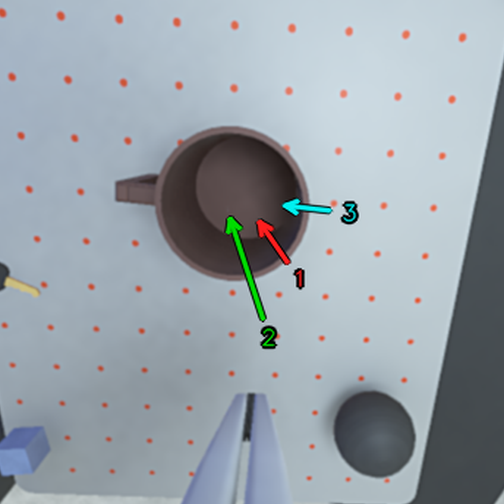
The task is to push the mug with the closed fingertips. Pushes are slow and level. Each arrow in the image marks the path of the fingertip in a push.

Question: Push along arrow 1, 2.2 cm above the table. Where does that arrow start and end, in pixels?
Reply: From (287, 262) to (259, 222)

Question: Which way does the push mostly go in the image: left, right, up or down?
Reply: up

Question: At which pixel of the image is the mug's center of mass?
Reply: (233, 194)

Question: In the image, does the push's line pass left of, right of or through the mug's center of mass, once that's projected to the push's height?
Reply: Through it

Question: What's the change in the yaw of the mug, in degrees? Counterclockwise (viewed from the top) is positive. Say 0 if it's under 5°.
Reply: 0
